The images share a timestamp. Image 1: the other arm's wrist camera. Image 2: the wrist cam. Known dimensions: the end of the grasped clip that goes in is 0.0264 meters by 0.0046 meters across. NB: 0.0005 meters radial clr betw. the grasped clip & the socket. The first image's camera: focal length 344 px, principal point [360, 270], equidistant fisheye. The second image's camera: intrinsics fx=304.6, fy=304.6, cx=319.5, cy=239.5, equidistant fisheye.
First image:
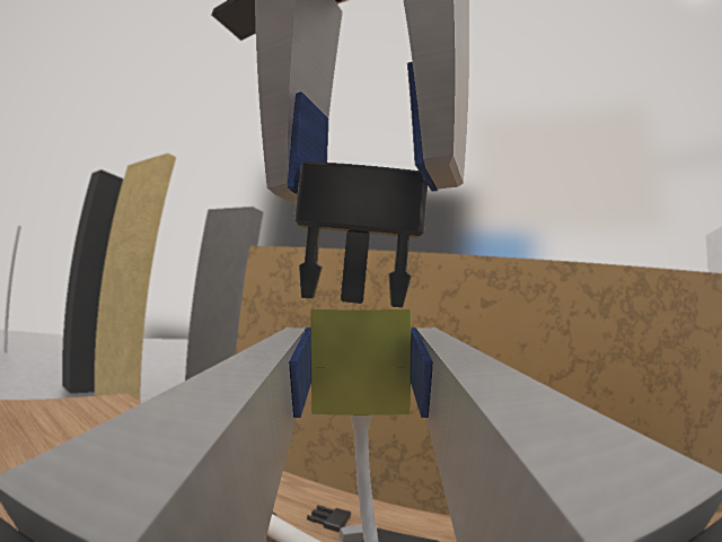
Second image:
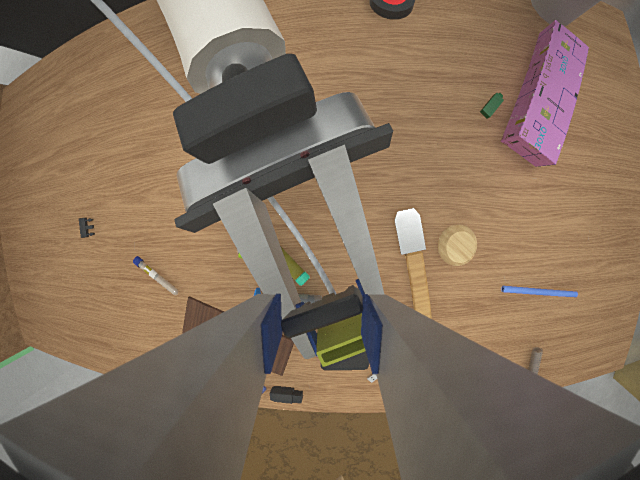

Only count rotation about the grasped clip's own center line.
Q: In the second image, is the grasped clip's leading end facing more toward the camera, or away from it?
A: away
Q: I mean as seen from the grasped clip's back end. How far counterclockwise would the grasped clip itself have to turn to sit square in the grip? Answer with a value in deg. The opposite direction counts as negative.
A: -22
